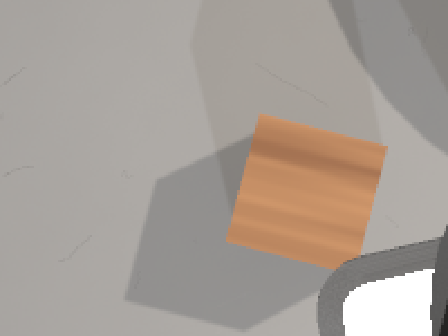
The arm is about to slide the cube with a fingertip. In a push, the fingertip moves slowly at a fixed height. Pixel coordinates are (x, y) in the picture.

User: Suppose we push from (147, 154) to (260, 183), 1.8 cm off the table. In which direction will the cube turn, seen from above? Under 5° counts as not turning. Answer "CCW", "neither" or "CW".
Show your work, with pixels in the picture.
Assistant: In the picture, it goes mostly right.
The center of mass is at (309, 196).
The push's line passes through the center of mass.
Pushing right, through the center of mass, slides it with almost no turn.
Answer: neither
